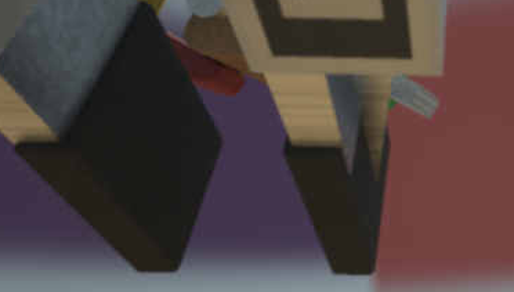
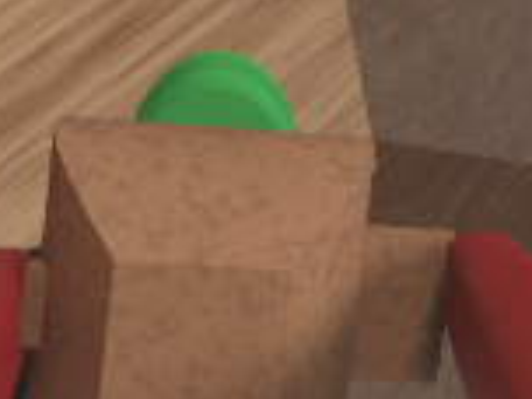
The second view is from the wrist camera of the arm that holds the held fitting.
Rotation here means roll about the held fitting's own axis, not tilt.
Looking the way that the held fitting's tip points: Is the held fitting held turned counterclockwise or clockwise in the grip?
Clockwise
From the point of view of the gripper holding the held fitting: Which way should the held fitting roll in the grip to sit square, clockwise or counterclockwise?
Counterclockwise
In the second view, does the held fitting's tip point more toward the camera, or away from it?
Away
